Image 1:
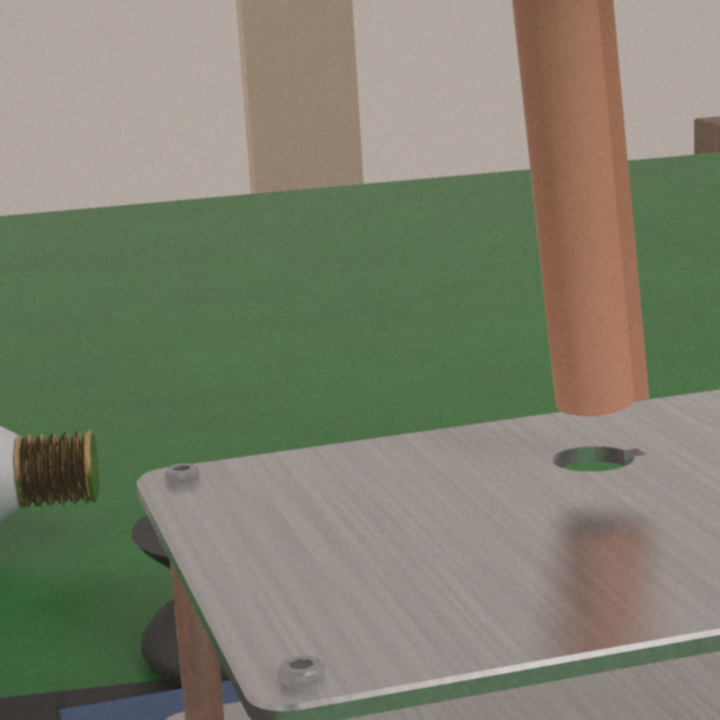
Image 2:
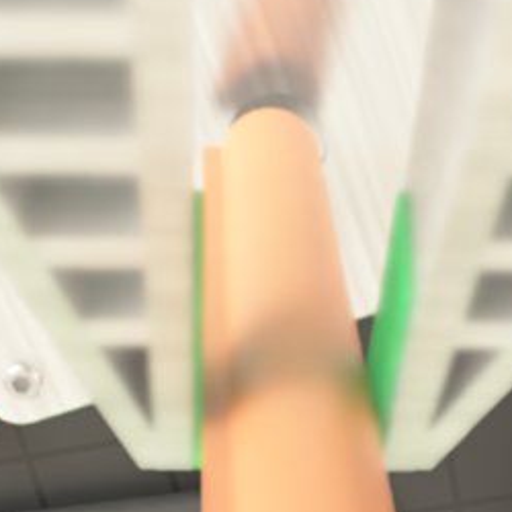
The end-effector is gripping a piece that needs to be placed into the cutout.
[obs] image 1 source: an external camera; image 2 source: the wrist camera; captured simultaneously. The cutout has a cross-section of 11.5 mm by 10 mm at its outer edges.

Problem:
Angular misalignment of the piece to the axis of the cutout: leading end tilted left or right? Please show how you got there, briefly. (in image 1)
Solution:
Leading end at (595, 401)
30 mm back along its center line: (571, 157)
If it were straight, that would be at (588, 151)
The difference has a component of 17.4 px left
At about 8.79 px/mm, that's 17.4 / 8.79 = 2.0 mm
Its back end leans asin(2.0 / 30) = 4° that way, so its leading end points right
Final answer: Right

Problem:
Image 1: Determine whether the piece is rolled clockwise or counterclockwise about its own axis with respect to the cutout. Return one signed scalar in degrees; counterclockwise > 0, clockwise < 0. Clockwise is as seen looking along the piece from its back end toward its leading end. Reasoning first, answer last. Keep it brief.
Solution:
Across its leading end, its midline runs from (549, 405) to (642, 396)
Matched to the cutout, that would run from (552, 411) to (637, 390)
So it's rolled about 22° clockwise
Final answer: -22

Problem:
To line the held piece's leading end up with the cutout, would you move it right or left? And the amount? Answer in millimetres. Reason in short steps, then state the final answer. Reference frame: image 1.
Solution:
Leading end at (595, 401), cutout at (592, 458)
Gap along the axis ≈ 7.7 mm
Pushed straight in, it lands at (597, 462)
Its miss has a component of 4.6 px right
Scale that way ≈ 8.32 px/mm
Offset = 4.6 / 8.32 = 0.6 mm
Final answer: Left, 0.6 mm

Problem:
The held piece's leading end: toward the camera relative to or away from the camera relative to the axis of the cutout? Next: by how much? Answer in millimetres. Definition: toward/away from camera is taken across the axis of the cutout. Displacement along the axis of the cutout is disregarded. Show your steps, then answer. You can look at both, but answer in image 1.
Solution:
Image 1: leading end at (595, 401), cutout at (592, 458)
Image 2: leading end at (269, 160), cutout at (277, 144)
Let g be the gap along the axis, d the offset away from image 1's camera, and s the offset to the right in image 1
s ≈ 0.5 mm
In image 1 it looks 6.9 mm out along the axis: 0.95 g + 0.31 d = 6.9
In image 2 it looks 1.5 mm out along the axis: 0.36 g + 0.93 d + 0.04 s = 1.5
Solving: g = 7.7 mm, d = -1.4 mm
Final answer: Toward, 1.4 mm

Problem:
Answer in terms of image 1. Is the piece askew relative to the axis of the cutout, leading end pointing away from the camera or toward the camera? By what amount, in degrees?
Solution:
Away, 5 degrees

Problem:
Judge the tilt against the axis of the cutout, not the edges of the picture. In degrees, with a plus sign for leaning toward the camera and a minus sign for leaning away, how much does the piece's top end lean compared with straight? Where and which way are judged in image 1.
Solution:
+5°
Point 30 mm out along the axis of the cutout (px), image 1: (585, 215)
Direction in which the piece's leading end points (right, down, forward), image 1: [0.14, 0.93, 0.33]
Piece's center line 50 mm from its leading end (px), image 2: (293, 369)
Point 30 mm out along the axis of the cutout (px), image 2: (265, 277)
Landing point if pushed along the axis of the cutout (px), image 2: (272, 130)

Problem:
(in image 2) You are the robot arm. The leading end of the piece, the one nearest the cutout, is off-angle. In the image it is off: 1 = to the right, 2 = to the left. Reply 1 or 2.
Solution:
2

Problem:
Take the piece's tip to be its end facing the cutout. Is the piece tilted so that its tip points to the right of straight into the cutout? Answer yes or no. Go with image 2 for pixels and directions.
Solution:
no
